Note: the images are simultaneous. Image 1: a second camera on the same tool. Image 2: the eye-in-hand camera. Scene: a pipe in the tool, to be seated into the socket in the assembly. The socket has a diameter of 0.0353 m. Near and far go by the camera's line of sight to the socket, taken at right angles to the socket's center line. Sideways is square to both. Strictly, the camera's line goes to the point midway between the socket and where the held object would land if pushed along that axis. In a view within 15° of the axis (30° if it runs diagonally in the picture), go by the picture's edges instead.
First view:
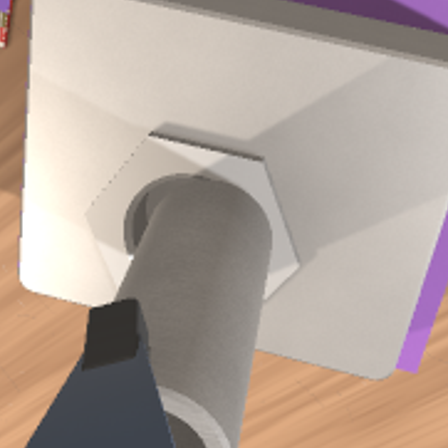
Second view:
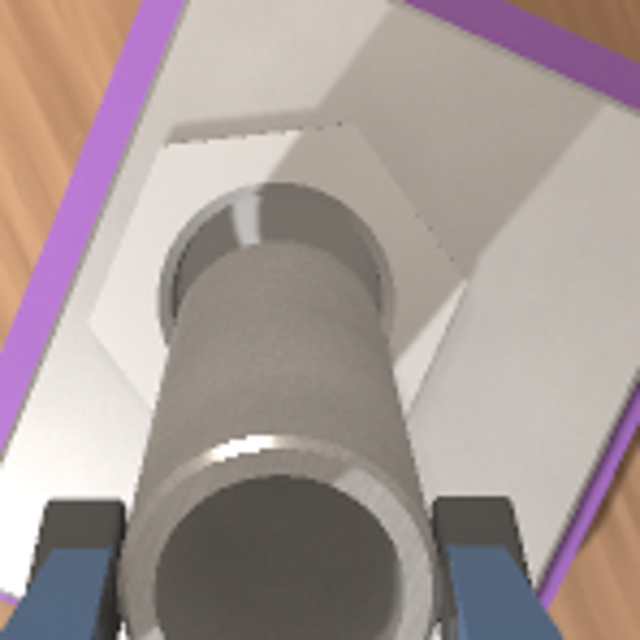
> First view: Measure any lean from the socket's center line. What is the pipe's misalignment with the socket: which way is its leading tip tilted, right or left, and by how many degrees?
Left, 4 degrees
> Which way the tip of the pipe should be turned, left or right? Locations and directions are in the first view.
It should be turned to the right.
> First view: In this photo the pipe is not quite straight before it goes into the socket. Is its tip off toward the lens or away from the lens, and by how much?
Away from the lens, 5°
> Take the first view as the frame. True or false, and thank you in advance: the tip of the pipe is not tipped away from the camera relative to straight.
False
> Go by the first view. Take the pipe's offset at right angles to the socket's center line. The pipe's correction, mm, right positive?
-4.8 mm
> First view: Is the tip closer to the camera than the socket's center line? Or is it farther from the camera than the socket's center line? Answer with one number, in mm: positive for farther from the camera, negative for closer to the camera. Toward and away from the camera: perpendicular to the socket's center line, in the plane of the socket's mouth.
-4.6
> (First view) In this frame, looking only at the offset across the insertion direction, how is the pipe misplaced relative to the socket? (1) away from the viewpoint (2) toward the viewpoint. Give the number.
2
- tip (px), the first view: (209, 240)
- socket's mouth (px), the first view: (190, 240)
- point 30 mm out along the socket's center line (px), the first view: (162, 290)
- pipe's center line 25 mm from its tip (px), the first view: (198, 278)
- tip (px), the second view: (278, 346)
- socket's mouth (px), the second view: (276, 303)
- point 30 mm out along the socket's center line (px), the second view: (271, 325)
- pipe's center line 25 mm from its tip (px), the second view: (278, 386)
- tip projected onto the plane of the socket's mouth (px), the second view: (278, 344)
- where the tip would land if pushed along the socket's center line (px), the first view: (212, 235)
